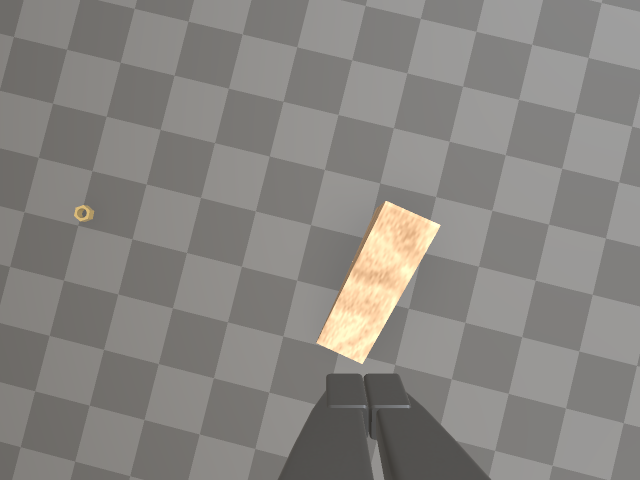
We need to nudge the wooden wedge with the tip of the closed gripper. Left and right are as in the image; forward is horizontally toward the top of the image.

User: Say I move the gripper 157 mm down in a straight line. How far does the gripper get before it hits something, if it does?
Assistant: About 125 mm
